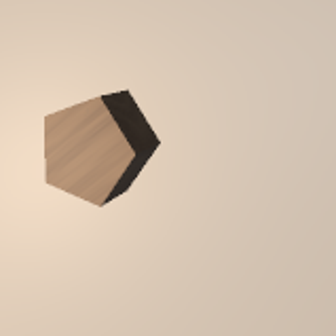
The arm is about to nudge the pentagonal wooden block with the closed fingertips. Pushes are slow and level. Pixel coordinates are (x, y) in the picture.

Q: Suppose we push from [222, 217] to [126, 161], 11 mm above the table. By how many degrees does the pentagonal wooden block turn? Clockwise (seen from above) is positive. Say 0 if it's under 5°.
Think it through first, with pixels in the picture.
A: In the picture, it goes mostly left.
The center of mass is at [98, 145].
The push's line passes through the center of mass.
Pushing left, through the center of mass, slides it with almost no turn.
Answer: 0
